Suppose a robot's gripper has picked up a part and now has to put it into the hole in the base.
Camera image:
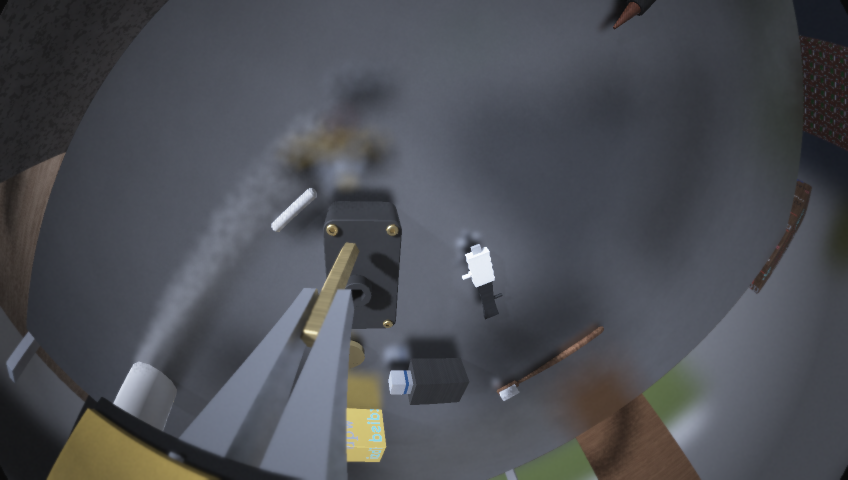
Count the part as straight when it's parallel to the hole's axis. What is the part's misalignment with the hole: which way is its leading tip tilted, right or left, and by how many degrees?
Right, 10.6 degrees
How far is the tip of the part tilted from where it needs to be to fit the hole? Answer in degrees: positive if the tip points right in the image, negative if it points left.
+10.6°
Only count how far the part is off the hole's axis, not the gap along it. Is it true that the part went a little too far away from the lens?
No
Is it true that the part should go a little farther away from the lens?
Yes
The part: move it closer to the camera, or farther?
Farther
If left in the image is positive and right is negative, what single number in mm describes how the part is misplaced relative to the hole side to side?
+4.1 mm
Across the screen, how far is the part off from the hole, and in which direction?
4.1 mm to the left
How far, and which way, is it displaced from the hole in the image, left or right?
4.1 mm left
